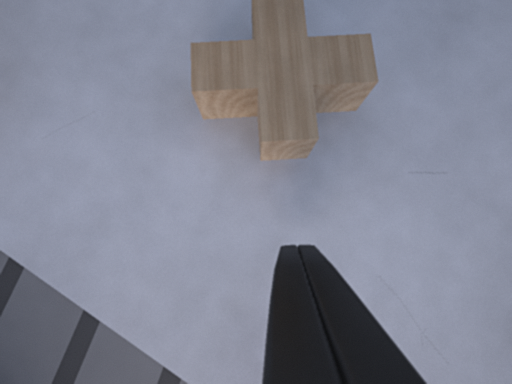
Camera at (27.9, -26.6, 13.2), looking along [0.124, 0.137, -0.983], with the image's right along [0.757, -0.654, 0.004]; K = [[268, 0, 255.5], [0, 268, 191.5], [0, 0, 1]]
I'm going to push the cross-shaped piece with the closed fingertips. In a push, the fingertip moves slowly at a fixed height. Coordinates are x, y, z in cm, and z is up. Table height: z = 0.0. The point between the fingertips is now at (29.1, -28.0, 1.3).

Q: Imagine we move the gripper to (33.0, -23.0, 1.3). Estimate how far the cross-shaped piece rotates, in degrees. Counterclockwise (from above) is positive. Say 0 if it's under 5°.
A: 0

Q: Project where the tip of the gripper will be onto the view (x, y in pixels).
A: (285, 114)
